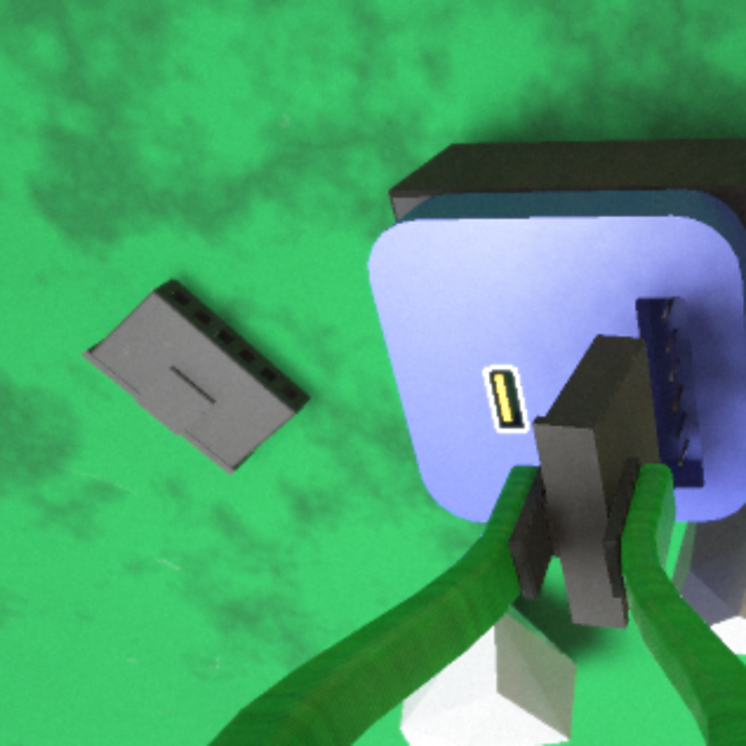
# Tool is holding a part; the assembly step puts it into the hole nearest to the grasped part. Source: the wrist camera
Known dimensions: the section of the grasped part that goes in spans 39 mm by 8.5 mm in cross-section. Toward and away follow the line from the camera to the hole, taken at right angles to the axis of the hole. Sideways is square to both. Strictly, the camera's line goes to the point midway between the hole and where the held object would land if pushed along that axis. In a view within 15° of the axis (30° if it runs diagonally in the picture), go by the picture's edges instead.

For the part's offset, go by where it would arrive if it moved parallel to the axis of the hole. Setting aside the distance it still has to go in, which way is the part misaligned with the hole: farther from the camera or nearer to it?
Farther

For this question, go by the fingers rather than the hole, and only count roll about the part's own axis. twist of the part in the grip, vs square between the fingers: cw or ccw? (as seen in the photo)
cw

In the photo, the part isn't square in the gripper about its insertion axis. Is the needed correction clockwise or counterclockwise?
Counterclockwise

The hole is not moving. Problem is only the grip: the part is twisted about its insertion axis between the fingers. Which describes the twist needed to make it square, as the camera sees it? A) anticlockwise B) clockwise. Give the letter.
A

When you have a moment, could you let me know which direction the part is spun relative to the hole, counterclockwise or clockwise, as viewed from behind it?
Clockwise

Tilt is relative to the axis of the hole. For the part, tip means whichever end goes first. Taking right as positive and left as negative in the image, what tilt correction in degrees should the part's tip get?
-4°

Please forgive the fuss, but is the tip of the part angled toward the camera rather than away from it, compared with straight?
Yes

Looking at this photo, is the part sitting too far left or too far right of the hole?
It's sitting too far left.

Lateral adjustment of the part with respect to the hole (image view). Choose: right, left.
Right

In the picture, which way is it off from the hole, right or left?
left
